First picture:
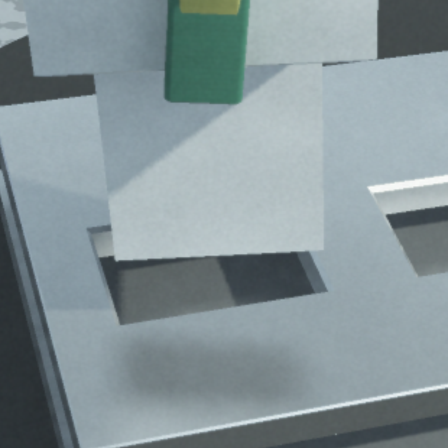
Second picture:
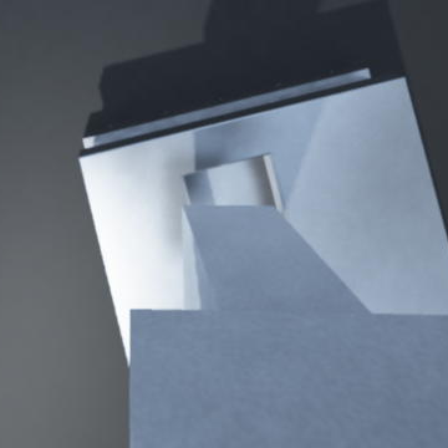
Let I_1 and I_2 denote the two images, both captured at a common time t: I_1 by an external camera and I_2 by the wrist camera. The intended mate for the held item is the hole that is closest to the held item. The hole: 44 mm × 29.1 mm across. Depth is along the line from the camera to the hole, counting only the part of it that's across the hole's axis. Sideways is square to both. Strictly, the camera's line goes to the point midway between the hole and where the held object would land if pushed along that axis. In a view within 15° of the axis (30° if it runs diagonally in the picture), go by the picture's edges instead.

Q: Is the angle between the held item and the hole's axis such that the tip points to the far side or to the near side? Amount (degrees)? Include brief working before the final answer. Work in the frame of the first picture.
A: Tip at (218, 212)
20 mm back along its center line: (213, 132)
If it were straight, that would be at (222, 131)
The difference has a component of 1.6 px to the near side
At about 3.14 px/mm, that's 1.6 / 3.14 = 0.5 mm
Its tail end leans asin(0.5 / 20) = 1° that way, so its tip points to the far side
So: 1 degree to the far side

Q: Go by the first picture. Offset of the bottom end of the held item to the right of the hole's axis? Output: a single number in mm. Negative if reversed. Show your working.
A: Tip at (218, 212), hole at (208, 258)
Gap along the axis ≈ 21.6 mm
Pushed straight in, it lands at (215, 293)
Its miss has a component of 8.3 px right
Scale that way ≈ 4.81 px/mm
Offset = 8.3 / 4.81 = 1.7 mm
So: 1.7

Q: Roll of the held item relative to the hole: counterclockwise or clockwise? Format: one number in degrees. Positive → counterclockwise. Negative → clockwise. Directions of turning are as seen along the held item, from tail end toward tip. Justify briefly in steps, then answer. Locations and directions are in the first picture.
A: Across its tip, its midline runs from (117, 217) to (319, 207)
Matched to the hole, that would run from (119, 233) to (314, 192)
So it's rolled about 14° clockwise
So: -14

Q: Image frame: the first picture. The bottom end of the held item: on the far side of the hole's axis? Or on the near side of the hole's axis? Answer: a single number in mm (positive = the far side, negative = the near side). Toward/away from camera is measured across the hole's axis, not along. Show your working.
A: The first picture: tip at (218, 212), hole at (208, 258)
The second picture: tip at (229, 282), hole at (243, 232)
Let g be the gap along the axis, d the offset away from the first picture's camera, and s the offset to the right in the first picture
s ≈ 1.7 mm
In the first picture it looks 9.2 mm out along the axis: 0.75 g + 0.66 d = 9.2
In the second picture it looks -10.0 mm across the axis (right is positive): 0.84 d - 0.54 s = -10.0
Solving: g = 21.8 mm, d = -10.8 mm
So: -10.8

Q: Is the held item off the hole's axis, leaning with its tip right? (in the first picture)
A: yes
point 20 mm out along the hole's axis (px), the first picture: (211, 184)
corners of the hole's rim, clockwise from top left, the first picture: (91, 230), (287, 201), (328, 288), (120, 321)
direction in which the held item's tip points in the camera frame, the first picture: [0.03, 0.79, 0.61]
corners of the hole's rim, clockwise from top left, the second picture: (183, 177), (270, 155), (304, 288), (217, 310)
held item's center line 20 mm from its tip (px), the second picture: (254, 338)
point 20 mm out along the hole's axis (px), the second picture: (267, 274)
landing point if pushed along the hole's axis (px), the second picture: (210, 236)
